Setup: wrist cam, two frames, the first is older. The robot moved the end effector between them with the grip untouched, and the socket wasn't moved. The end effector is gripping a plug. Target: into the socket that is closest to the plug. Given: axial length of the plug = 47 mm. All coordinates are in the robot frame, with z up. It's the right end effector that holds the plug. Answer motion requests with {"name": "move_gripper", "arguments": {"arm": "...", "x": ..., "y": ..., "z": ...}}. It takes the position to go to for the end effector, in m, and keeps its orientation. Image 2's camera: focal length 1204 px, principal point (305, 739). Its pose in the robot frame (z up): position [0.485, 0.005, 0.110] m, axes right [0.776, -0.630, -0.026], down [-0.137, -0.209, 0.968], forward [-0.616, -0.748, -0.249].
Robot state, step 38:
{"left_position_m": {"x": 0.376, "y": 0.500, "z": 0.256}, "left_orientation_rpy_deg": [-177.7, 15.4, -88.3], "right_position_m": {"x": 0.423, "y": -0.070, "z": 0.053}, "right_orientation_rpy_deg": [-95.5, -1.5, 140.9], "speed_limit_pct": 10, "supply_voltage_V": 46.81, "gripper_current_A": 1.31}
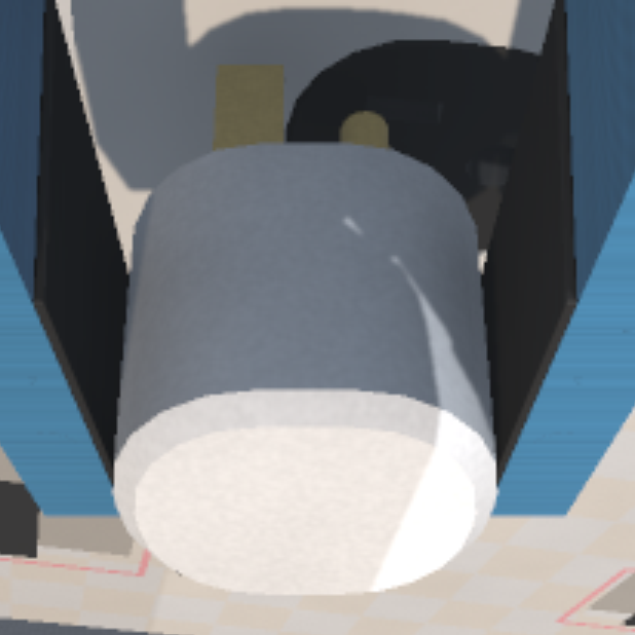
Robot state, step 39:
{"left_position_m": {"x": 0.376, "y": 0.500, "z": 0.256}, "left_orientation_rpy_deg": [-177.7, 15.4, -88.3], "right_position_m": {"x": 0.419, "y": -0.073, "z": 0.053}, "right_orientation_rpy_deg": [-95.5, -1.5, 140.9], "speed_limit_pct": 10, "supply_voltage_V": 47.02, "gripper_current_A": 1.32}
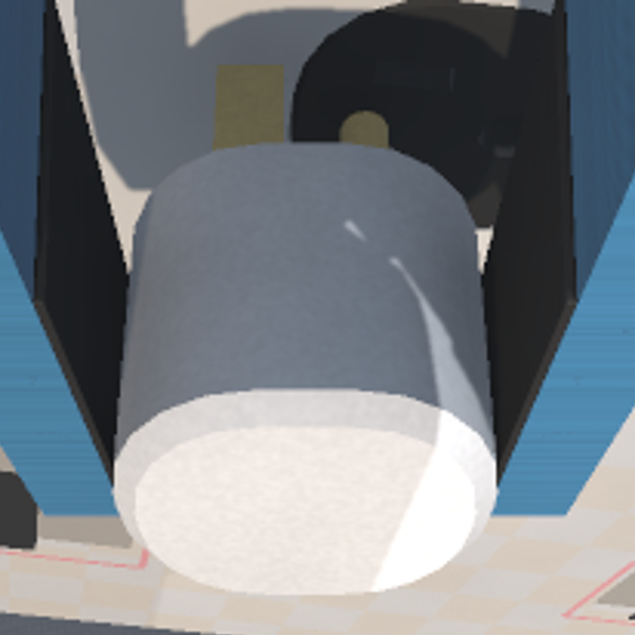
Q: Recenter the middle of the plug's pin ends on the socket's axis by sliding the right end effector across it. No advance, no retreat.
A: {"name": "move_gripper", "arguments": {"arm": "right", "x": 0.430, "y": -0.083, "z": 0.053}}
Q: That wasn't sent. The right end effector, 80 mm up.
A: {"name": "move_gripper", "arguments": {"arm": "right", "x": 0.419, "y": -0.073, "z": 0.133}}
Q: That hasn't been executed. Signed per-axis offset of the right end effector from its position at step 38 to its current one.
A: {"x": -0.004, "y": -0.003, "z": 0.000}
